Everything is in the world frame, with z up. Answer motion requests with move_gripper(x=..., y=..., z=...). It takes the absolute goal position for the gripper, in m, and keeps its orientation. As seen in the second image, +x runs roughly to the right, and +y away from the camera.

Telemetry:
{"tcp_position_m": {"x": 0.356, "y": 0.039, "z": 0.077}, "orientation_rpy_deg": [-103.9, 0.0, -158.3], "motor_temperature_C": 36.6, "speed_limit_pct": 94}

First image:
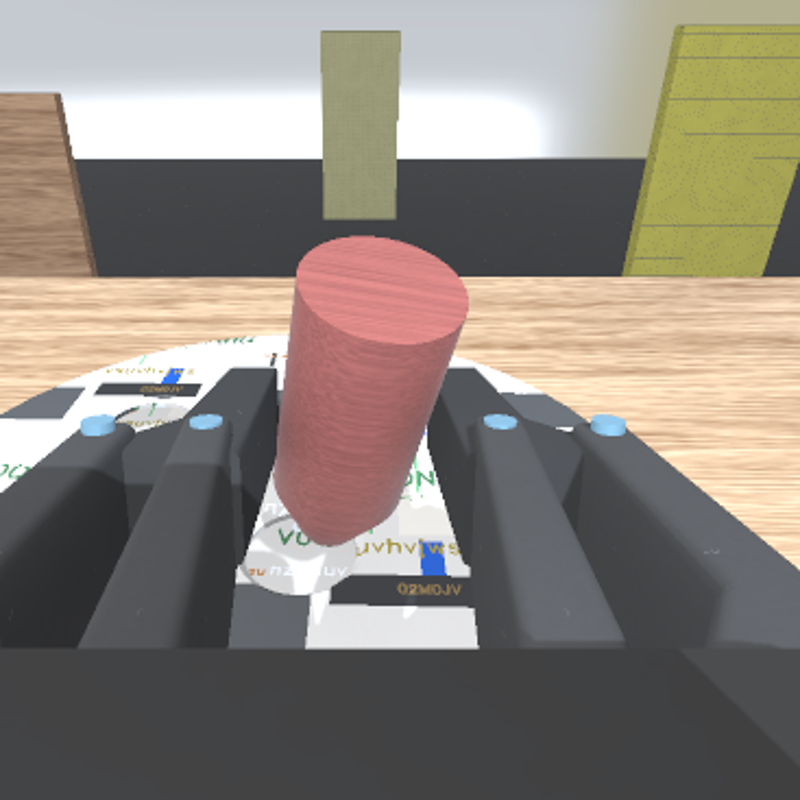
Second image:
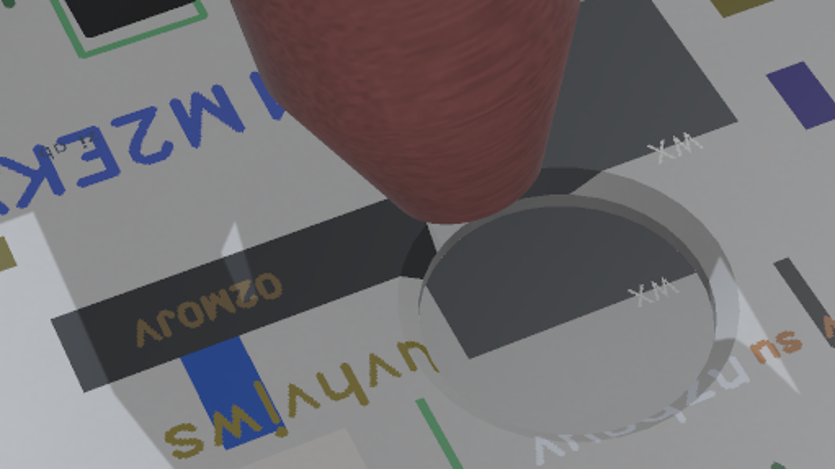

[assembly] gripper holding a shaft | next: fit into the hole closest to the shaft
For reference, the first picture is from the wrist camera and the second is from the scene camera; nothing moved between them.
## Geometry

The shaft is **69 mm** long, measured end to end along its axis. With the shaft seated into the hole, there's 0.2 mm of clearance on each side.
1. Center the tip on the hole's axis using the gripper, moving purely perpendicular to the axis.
move_gripper(x=0.366, y=0.035, z=0.077)

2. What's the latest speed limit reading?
94%
